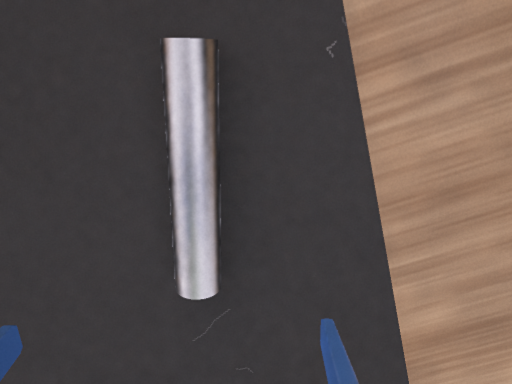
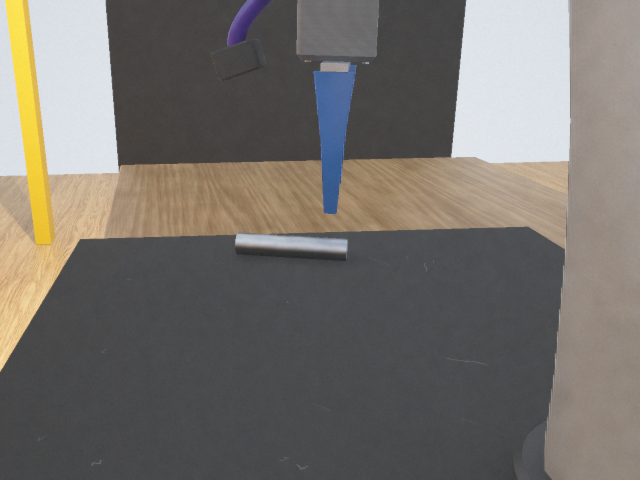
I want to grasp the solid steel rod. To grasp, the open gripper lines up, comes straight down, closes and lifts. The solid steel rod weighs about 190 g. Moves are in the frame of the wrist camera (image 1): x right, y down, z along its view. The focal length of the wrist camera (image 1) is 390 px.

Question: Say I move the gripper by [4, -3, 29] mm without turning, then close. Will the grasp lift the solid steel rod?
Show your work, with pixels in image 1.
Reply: Open fingertips: [77, 298] and [317, 293]
Their height above the table: 26 mm
Way in: clear.
Between the pads: nothing. They close 7 mm short of it.
Answer: No

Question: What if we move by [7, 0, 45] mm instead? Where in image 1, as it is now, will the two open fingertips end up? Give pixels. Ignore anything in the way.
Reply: [105, 294] and [319, 290]
